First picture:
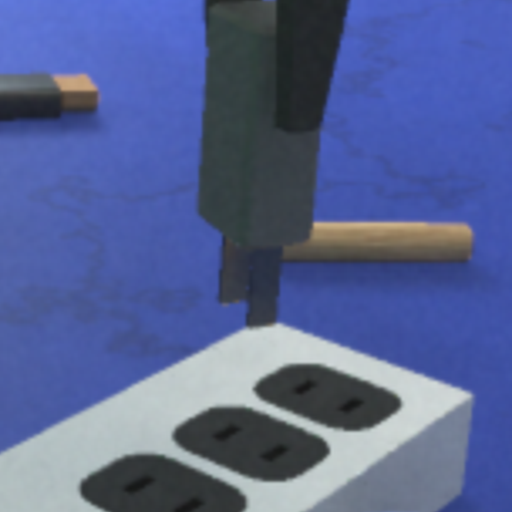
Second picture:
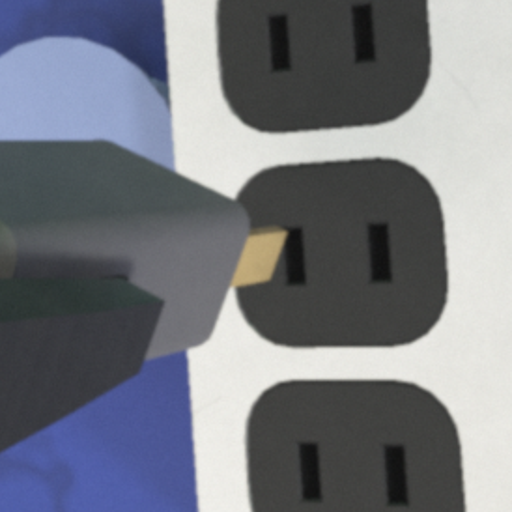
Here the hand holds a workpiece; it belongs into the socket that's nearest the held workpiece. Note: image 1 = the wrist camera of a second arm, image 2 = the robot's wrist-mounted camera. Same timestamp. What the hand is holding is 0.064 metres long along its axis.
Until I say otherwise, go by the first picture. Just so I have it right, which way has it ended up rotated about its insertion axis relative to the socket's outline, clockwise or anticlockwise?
Clockwise

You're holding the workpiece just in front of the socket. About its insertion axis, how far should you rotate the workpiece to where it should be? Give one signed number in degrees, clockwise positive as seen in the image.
-26°

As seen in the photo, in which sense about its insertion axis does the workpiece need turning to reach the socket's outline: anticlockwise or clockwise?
anticlockwise

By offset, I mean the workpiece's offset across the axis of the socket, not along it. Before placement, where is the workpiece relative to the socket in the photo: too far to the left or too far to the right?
It's too far to the left.

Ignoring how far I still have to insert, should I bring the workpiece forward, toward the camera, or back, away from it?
I should bring it back.

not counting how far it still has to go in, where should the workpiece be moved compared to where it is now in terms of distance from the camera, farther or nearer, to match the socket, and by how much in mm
farther, 4.0 mm
